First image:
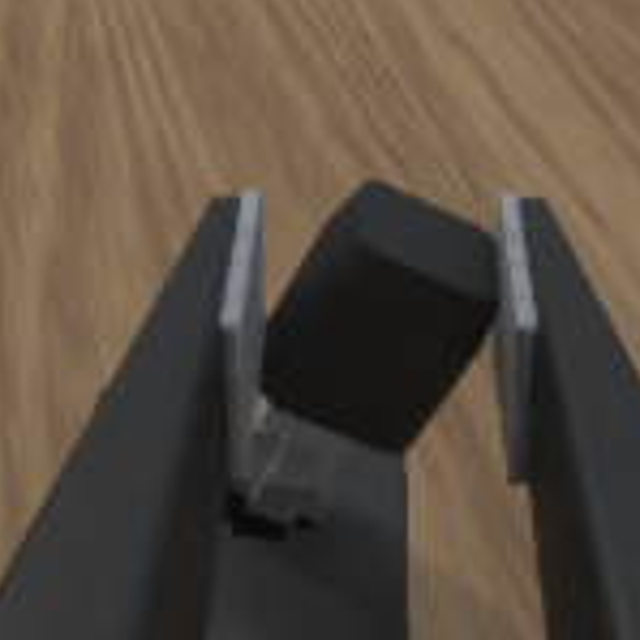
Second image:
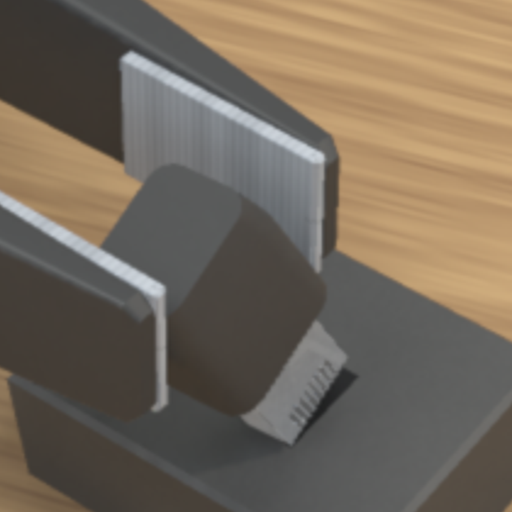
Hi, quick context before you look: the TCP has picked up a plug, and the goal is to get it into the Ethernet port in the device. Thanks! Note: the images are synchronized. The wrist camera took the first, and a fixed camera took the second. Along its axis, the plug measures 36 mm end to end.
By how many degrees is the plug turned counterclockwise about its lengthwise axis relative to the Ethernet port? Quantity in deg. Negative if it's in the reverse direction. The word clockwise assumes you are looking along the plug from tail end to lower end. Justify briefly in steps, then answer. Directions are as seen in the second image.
Across its lower end, its midline runs from (268, 434) to (325, 347)
Matched to the Ethernet port, that would run from (268, 434) to (325, 347)
So it's rolled about 0°
So: 0
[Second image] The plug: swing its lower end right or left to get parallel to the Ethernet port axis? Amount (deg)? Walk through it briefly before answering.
Lower end at (297, 390)
30 mm back along its center line: (188, 268)
If it were straight, that would be at (274, 204)
The difference has a component of 92.9 px left
At about 9.84 px/mm, that's 92.9 / 9.84 = 9.4 mm
Its tail end leans asin(9.4 / 30) = 18° that way, so its lower end points right
So: 18 deg left
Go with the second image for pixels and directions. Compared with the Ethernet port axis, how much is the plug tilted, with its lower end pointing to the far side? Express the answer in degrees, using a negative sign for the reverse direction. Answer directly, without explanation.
11
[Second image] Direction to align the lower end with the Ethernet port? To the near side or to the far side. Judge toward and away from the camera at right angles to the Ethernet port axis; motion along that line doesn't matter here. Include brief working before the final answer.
The second image: lower end at (297, 390), Ethernet port at (300, 397)
The first image: lower end at (272, 484), Ethernet port at (261, 504)
Let g be the gap along the axis, d the offset away from the second image's camera, and s the offset to the right in the second image
s ≈ -0.2 mm
In the second image it looks 0.7 mm out along the axis: 0.64 g + 0.77 d = 0.7
In the first image it looks 2.2 mm out along the axis: 0.79 g - 0.42 d + 0.45 s = 2.2
Solving: g = 2.3 mm, d = -1.0 mm
So: far side
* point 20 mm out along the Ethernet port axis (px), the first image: (277, 349)
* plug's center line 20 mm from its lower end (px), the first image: (355, 357)
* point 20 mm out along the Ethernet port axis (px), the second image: (285, 277)
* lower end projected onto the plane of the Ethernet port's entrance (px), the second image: (299, 404)
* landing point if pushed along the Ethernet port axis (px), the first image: (270, 501)
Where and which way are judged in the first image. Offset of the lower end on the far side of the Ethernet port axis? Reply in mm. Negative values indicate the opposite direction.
0.6
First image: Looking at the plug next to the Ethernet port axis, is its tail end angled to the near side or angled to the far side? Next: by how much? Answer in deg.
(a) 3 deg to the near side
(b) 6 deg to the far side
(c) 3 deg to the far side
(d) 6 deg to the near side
d
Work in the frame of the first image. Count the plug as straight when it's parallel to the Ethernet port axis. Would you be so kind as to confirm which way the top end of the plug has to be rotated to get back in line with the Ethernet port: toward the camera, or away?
Away
